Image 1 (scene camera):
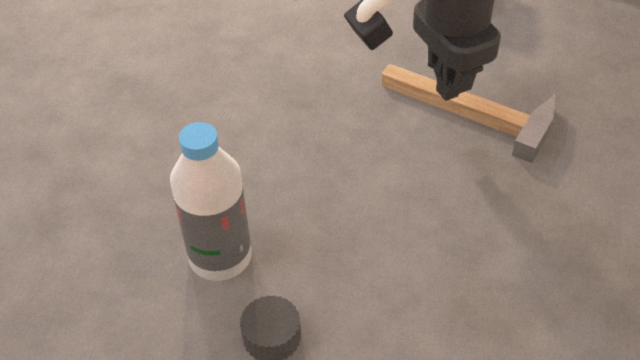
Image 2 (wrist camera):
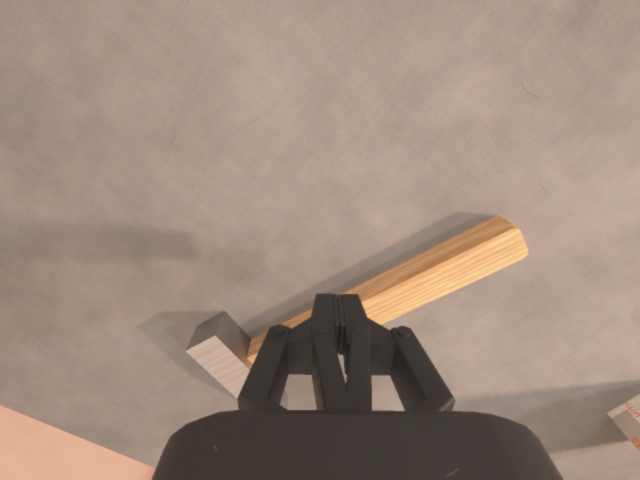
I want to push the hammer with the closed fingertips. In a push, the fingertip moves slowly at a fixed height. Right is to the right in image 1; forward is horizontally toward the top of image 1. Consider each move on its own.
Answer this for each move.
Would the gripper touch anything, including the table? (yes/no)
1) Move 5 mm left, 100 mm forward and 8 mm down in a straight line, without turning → no
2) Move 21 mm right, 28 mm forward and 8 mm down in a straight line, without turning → no
